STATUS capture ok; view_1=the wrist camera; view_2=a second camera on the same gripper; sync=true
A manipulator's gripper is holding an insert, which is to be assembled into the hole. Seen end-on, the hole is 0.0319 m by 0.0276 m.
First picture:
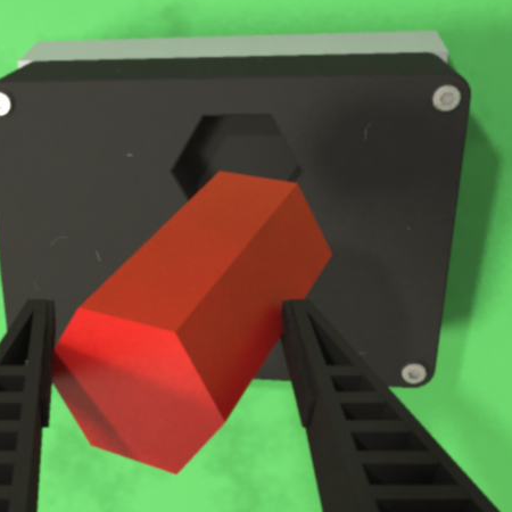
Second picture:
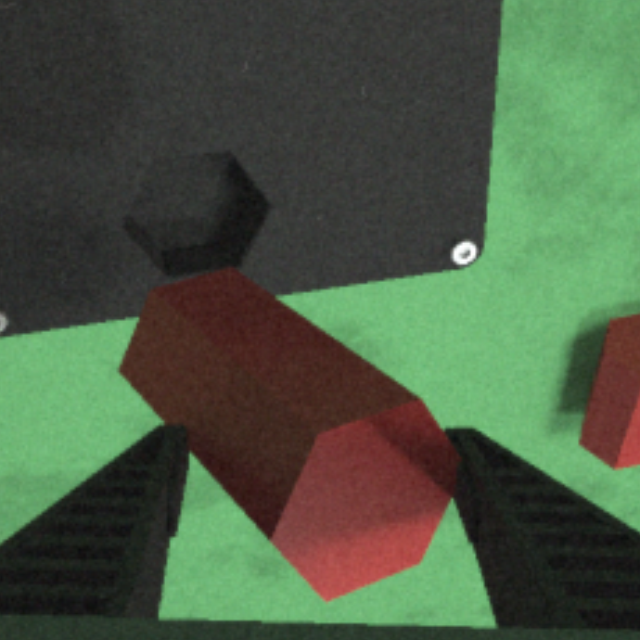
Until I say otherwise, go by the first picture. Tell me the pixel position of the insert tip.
[254, 239]
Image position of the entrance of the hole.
[236, 171]
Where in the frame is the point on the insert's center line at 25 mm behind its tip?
[203, 302]
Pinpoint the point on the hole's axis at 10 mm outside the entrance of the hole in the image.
[233, 183]
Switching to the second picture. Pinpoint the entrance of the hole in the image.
[197, 217]
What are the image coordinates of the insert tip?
[198, 347]
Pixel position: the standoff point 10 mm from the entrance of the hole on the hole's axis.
[203, 239]
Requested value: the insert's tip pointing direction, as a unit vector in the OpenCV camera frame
[-0.42, -0.35, 0.84]
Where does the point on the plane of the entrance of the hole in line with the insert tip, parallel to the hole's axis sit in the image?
[168, 221]
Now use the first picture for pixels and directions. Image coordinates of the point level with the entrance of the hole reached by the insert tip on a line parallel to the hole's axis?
[261, 172]
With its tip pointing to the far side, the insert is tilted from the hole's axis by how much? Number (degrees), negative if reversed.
-10
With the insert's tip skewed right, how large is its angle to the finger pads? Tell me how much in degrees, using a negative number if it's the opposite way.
29
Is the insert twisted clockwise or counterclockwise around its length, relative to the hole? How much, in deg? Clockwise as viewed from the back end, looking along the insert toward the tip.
2° clockwise
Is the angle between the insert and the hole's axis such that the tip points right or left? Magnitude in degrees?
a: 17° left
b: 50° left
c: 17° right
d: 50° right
c
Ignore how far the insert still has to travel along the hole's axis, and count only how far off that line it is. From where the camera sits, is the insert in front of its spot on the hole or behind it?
in front
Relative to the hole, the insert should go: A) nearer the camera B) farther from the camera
B
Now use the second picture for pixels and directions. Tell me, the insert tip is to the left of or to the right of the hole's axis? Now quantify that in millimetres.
6.1 mm left
